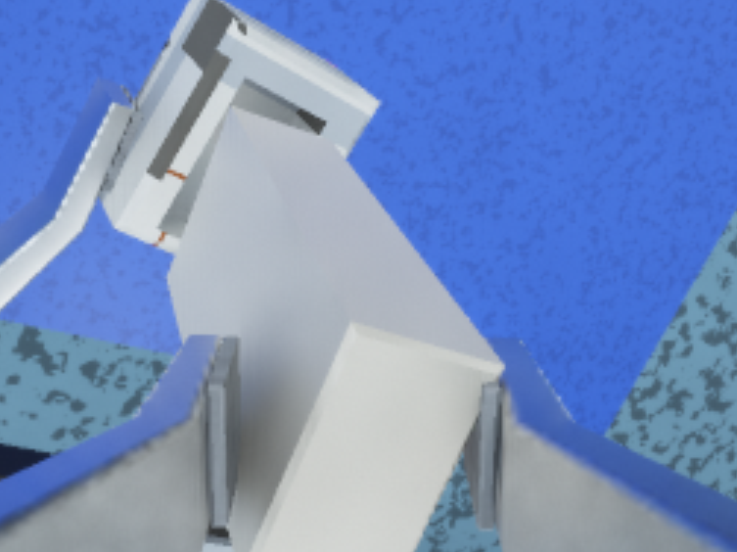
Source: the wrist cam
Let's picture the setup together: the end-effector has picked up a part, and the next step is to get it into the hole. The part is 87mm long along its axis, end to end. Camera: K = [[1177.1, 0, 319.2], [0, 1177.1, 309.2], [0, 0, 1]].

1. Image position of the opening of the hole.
(242, 175)

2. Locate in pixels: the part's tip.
(247, 208)

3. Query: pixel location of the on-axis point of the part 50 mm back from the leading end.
(304, 332)

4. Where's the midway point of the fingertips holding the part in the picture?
(352, 400)

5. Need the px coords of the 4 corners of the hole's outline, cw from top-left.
(245, 76), (327, 122), (239, 266), (156, 229)

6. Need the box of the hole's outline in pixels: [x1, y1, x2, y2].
[156, 76, 327, 266]

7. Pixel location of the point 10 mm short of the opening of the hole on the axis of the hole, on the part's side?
(257, 195)

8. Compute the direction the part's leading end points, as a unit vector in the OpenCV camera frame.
[-0.21, -0.41, 0.89]

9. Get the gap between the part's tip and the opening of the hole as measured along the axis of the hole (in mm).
21.0 mm

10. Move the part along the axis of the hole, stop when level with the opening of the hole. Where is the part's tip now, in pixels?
(214, 165)

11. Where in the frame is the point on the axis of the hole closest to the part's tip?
(276, 218)

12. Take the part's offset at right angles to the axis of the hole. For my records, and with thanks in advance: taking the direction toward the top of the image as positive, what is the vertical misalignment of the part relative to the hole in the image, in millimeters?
+2.8 mm

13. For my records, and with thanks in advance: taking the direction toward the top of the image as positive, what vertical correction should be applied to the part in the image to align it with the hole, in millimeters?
-2.8 mm

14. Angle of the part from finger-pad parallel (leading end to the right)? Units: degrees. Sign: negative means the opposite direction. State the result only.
-14

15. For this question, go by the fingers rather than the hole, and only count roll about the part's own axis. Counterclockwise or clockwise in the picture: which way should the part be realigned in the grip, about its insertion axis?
counterclockwise

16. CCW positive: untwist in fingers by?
+23°

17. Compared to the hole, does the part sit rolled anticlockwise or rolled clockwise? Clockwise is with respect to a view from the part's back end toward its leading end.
anticlockwise

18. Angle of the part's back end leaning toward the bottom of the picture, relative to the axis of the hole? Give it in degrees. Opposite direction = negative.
-4

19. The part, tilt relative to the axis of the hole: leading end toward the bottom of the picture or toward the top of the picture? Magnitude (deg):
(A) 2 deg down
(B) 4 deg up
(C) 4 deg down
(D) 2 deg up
C

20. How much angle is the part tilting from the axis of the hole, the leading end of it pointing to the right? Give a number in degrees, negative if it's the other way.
8

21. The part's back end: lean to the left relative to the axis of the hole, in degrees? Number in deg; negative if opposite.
8
